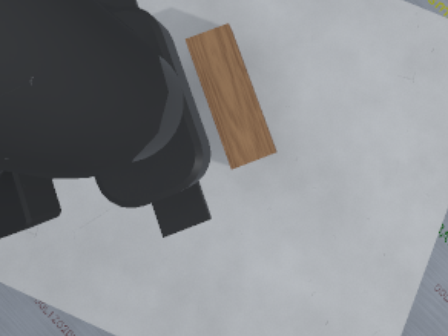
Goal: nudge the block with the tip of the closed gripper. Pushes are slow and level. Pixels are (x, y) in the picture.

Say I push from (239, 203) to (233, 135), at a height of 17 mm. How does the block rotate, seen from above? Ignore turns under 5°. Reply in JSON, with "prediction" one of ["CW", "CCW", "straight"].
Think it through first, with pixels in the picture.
In the picture, it goes mostly up.
The center of mass is at (231, 96).
The push's line passes through the center of mass.
Pushing up, through the center of mass, slides it with almost no turn.
Answer: {"prediction": "straight"}
